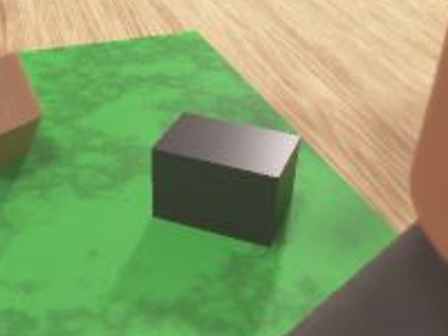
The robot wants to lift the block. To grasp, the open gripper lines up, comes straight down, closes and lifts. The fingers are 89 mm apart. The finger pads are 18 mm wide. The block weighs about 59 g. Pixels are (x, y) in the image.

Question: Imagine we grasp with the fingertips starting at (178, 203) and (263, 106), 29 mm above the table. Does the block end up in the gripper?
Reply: Yes.
